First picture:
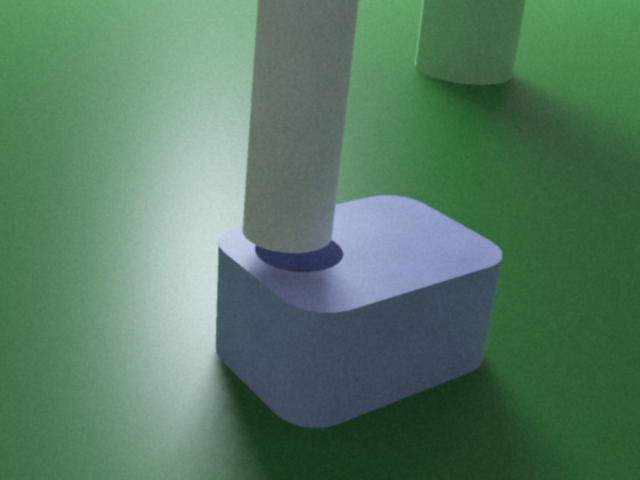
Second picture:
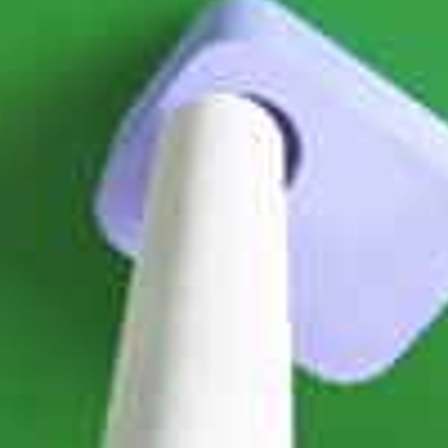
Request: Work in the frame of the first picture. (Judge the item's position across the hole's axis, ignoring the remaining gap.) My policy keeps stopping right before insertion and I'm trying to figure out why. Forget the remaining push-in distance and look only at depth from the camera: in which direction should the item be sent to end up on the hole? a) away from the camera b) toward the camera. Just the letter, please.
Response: a
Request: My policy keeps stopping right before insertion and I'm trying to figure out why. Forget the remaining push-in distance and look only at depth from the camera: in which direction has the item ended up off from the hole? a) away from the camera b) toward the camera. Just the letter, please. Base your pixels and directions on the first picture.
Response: b
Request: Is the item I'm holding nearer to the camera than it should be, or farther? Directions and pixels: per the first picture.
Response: It's nearer than it should be.
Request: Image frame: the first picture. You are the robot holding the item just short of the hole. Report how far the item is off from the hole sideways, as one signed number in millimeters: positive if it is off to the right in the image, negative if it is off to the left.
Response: -2.9 mm
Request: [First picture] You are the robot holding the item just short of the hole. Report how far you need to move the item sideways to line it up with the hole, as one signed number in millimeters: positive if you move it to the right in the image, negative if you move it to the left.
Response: +2.9 mm
